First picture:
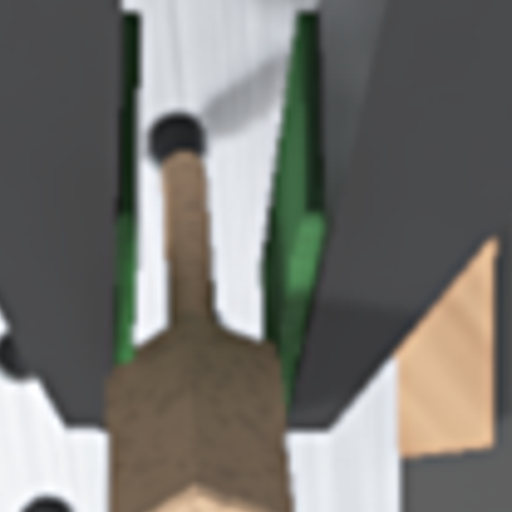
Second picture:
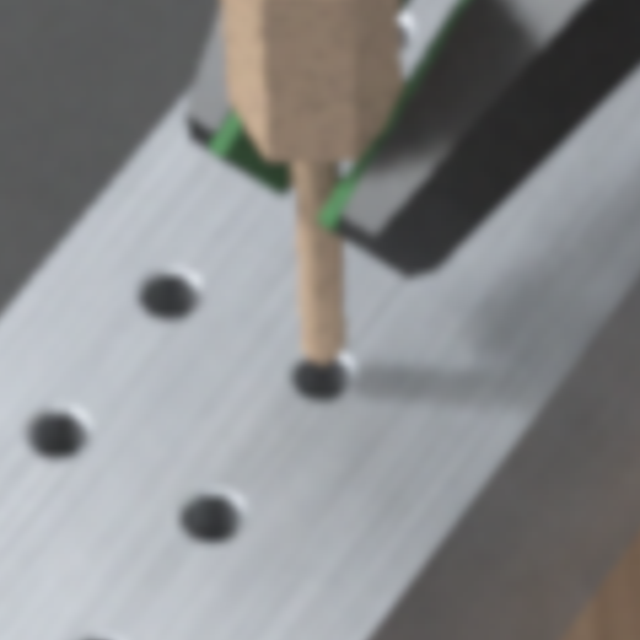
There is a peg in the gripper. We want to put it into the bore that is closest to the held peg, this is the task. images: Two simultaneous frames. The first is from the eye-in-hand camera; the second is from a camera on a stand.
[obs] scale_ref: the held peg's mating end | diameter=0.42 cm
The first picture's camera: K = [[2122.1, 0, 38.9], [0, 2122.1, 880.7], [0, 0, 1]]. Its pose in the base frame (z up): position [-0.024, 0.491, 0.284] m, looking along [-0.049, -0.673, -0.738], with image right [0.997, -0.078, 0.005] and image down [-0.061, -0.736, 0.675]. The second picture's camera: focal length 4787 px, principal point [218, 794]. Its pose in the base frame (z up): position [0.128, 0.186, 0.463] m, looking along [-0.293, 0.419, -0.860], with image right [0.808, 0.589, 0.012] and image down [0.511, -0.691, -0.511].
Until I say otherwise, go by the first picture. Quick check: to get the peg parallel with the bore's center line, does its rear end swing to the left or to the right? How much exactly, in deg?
2.0° right

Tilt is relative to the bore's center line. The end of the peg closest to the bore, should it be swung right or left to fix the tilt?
It should be swung left.

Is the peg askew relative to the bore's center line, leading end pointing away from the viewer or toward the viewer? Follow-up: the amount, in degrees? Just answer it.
2.4° toward

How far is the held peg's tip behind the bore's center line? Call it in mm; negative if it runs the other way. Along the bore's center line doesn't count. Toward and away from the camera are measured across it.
0.5

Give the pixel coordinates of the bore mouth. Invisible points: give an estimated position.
[177, 144]

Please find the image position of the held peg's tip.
[184, 174]

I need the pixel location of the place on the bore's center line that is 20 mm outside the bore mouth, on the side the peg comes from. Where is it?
[190, 242]

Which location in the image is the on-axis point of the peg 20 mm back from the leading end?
[190, 288]

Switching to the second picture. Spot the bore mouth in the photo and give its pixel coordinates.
[322, 374]

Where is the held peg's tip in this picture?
[323, 343]

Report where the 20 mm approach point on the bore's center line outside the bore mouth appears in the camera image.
[329, 245]

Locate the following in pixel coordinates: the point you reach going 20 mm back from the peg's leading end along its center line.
[319, 215]

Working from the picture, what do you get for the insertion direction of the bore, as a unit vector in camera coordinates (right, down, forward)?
[-0.01, 0.51, 0.86]

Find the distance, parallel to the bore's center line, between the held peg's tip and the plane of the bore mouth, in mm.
5.6 mm

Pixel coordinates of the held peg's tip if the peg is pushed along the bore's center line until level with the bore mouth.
[321, 378]

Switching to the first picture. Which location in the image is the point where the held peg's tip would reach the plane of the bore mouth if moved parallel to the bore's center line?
[180, 148]

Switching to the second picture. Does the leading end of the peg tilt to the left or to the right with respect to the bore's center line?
right
